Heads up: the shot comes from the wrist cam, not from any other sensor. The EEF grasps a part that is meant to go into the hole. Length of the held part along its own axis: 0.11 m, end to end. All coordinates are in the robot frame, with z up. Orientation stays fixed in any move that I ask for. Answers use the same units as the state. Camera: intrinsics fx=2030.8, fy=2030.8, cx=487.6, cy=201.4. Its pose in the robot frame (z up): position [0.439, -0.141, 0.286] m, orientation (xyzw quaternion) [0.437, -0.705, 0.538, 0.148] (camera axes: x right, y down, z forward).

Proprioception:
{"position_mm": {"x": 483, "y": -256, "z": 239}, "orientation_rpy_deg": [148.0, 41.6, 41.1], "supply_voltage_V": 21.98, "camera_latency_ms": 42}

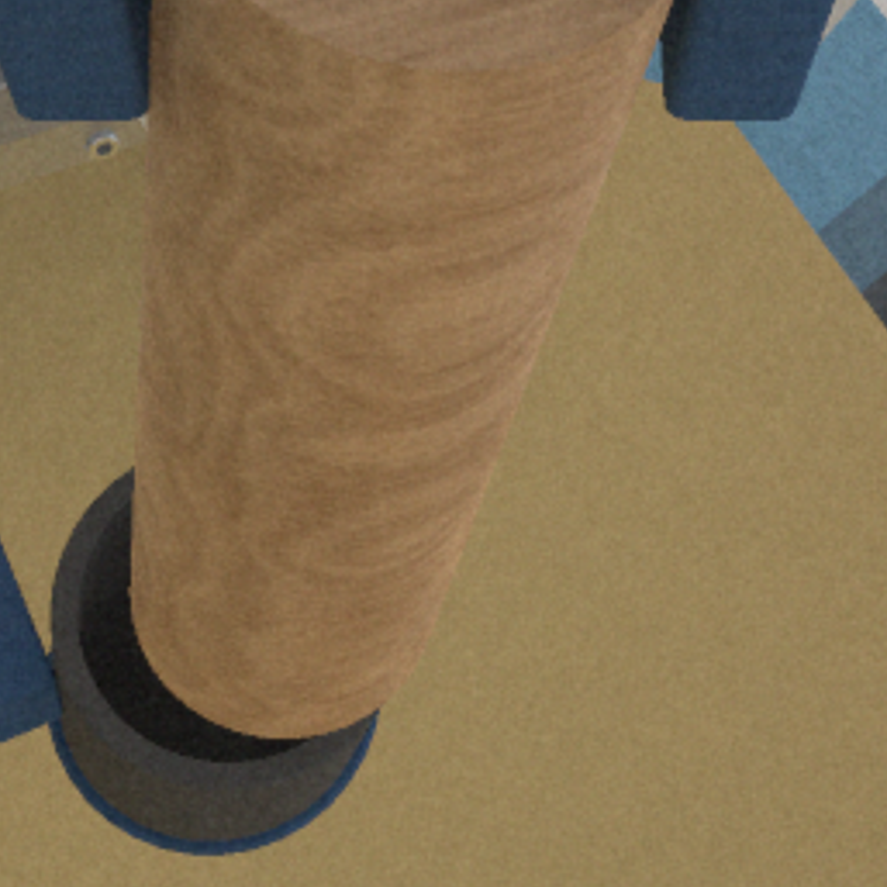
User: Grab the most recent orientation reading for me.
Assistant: [148.0, 41.6, 41.1]
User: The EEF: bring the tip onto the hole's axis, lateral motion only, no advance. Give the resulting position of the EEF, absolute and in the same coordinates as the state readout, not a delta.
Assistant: {"x": 488, "y": -254, "z": 237}
